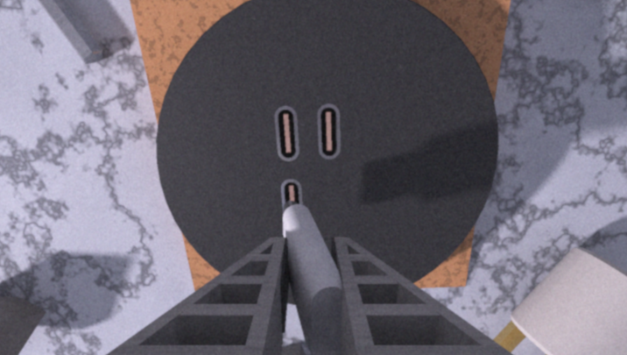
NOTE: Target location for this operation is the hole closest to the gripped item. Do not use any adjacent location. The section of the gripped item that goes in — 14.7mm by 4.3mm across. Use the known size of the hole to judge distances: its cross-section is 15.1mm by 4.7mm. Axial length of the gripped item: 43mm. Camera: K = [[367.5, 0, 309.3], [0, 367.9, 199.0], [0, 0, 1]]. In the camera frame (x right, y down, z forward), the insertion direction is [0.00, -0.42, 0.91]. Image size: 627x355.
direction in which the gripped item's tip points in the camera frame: [-0.21, -0.41, 0.88]
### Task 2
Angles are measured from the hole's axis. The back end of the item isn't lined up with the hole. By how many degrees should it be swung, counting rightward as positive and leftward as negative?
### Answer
-12°
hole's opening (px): (292, 203)
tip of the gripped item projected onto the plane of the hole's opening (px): (292, 202)
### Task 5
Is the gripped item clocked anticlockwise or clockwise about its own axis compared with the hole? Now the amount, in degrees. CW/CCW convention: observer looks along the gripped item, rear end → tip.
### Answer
3° clockwise
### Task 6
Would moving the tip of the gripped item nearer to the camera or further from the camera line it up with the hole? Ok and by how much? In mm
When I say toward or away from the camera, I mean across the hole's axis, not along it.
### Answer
0 mm
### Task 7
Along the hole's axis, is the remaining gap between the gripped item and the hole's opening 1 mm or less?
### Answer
no
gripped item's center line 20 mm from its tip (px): (304, 260)
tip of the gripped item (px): (290, 222)
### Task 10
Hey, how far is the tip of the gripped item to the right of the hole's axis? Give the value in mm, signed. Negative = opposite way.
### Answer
0
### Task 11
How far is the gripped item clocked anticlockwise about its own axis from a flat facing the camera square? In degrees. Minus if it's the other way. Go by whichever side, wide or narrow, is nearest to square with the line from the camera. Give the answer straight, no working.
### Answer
-16
